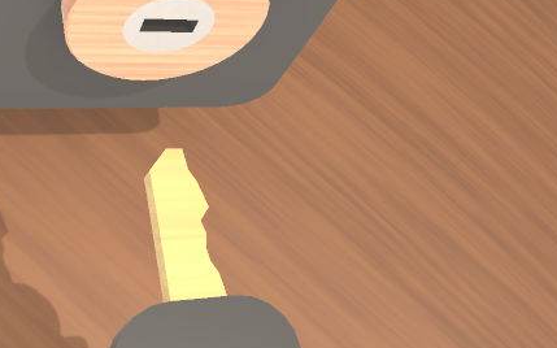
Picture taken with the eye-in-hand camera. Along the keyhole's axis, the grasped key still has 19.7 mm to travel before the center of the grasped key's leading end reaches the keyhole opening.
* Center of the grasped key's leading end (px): (170, 153)
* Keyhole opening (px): (169, 25)
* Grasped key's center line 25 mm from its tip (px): (202, 338)
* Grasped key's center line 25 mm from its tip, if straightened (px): (202, 338)
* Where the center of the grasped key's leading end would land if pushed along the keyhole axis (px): (147, 32)
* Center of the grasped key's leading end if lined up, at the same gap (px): (195, 146)
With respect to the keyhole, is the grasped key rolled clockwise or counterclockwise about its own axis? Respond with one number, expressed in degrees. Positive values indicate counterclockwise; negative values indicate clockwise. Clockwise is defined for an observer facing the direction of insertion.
-1
